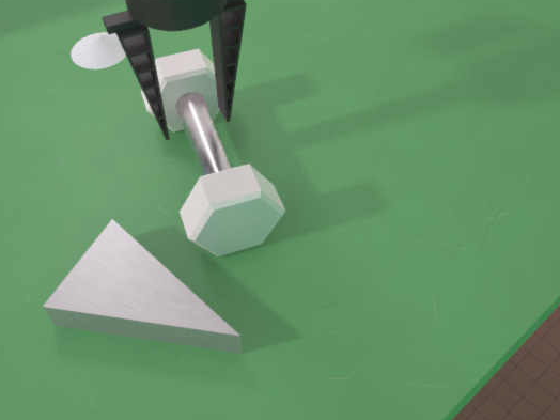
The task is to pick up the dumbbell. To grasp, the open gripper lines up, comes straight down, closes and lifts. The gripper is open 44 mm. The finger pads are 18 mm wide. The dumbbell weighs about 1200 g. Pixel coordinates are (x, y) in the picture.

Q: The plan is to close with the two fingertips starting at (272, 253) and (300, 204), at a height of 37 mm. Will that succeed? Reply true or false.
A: false
